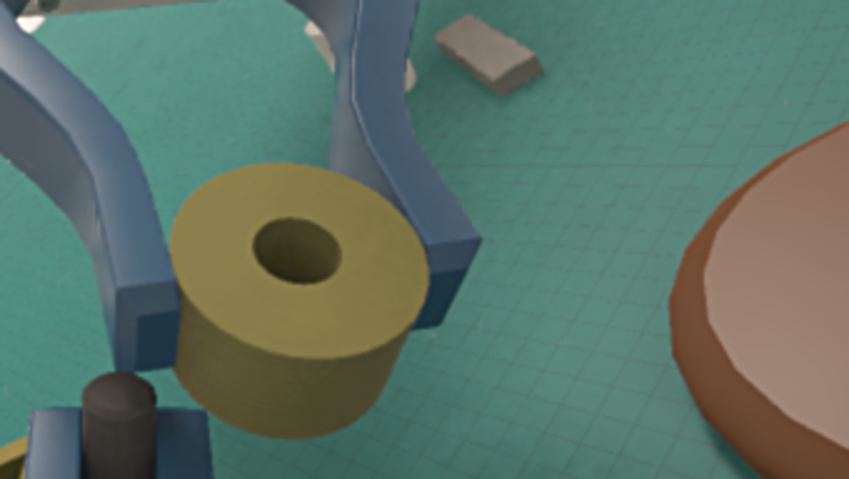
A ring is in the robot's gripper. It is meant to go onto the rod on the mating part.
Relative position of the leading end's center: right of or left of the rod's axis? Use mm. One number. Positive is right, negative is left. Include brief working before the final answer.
Leading end at [274, 338], rod at [119, 390]
Gap along the axis ≈ 4.6 mm
Pushed straight on, it lands at [271, 370]
Its miss has a component of 151.2 px right
Scale that way ≈ 8.62 px/mm
Offset = 151.2 / 8.62 = 17.5 mm
=> 17.5
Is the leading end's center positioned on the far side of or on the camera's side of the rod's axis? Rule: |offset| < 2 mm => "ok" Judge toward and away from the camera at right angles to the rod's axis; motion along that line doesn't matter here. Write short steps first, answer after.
Leading end at [274, 338], rod at [119, 390]
Gap along the axis ≈ 4.6 mm
Pushed straight on, it lands at [271, 370]
Its miss has a component of 30.7 px away from the camera
Scale that way ≈ 5.34 px/mm
Offset = 30.7 / 5.34 = 5.7 mm
=> Far side
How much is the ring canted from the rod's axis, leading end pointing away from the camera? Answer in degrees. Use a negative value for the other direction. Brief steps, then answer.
If it were straight, the ring would be seen about 56° from end-on
It's seen about 36° from end-on
Its back end leans 56 - 36 = 20° towards the camera, so its leading end points away from the camera
=> 20
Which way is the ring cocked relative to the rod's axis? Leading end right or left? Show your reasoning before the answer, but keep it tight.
Leading end at [274, 338]
10 mm back along its center line: [288, 284]
If it were straight, that would be at [282, 263]
The difference has a component of 4.4 px right
At about 9.31 px/mm, that's 4.4 / 9.31 = 0.5 mm
Its back end leans asin(0.5 / 10) = 3° that way, so its leading end points left
=> Left
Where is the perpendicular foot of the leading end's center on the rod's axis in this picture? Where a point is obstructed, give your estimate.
[119, 356]
